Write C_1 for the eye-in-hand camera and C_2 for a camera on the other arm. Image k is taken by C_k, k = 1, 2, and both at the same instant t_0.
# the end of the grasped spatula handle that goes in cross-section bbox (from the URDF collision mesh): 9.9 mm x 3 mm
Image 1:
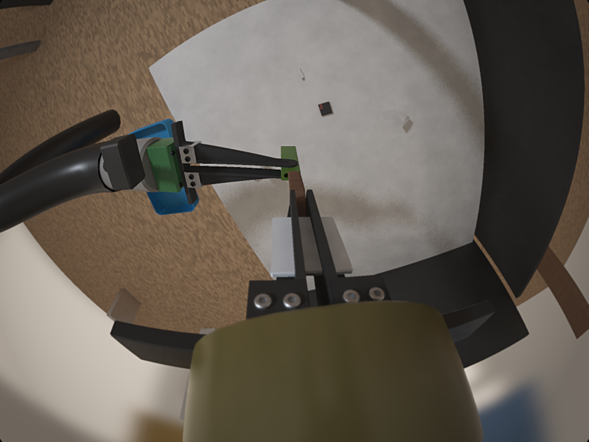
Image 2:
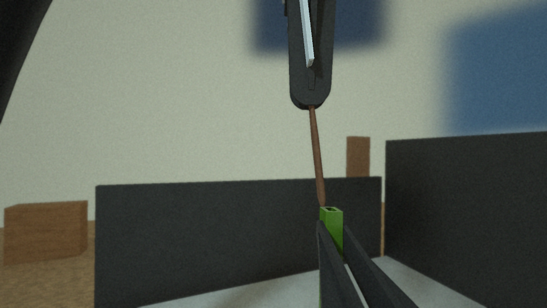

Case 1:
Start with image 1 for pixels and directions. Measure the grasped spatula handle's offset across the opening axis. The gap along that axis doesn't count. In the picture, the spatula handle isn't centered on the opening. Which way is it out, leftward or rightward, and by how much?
Rightward, 3 mm
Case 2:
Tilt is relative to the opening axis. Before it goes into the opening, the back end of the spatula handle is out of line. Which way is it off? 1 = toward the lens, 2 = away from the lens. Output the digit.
1
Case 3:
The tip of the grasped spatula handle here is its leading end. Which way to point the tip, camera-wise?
Toward the camera.
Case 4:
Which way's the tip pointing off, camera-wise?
Away from the camera.
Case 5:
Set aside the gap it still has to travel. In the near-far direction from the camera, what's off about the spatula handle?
It's too near the camera.
